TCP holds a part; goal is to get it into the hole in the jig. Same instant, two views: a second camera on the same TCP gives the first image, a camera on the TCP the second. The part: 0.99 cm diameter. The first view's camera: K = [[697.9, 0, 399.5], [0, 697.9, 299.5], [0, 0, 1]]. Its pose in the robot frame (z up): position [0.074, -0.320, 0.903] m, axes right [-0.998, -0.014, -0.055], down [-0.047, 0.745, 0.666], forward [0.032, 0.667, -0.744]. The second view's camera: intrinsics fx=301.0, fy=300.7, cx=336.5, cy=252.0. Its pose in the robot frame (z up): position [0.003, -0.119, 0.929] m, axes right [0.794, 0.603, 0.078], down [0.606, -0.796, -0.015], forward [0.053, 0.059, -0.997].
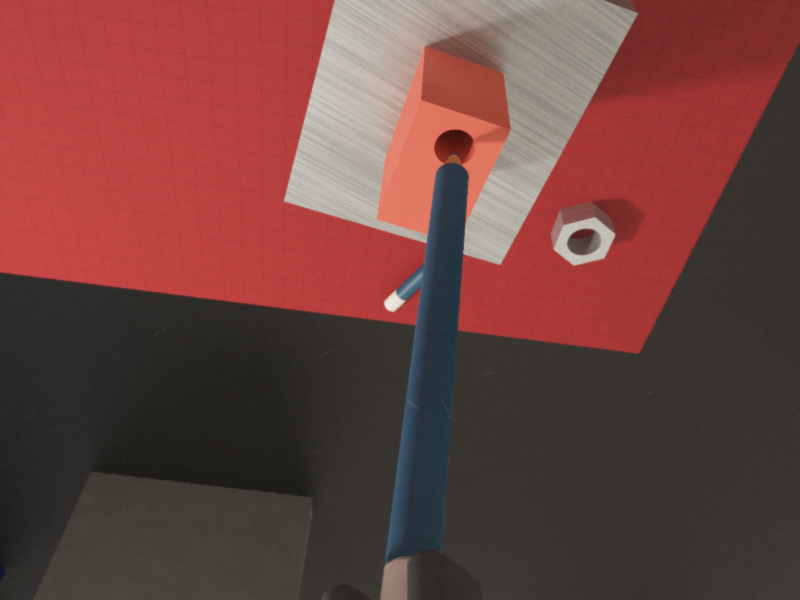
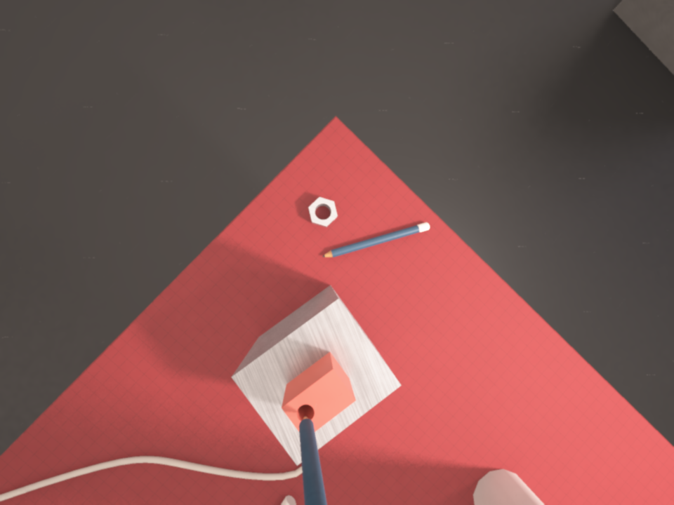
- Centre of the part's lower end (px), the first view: (454, 153)
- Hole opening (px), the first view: (454, 147)
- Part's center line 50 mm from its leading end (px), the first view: (443, 264)
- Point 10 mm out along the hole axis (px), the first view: (454, 164)
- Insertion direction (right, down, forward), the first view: [0.05, -0.67, 0.74]
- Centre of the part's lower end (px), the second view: (305, 416)
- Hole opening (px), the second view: (305, 413)
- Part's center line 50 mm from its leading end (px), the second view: (310, 462)
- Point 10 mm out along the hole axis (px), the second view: (305, 420)
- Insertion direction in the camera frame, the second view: [-0.08, 0.02, 1.00]
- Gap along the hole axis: 4 mm
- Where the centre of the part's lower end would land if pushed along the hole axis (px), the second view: (305, 413)
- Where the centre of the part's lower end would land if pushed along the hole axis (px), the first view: (454, 146)
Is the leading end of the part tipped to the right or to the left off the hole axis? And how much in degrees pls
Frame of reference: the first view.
Right, 3 degrees
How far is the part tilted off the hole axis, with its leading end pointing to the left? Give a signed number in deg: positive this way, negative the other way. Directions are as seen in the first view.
-3
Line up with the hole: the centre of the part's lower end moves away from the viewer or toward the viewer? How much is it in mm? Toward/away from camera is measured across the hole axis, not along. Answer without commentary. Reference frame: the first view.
0 mm
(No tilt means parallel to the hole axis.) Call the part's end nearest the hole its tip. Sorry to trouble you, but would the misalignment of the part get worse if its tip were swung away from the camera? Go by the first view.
No
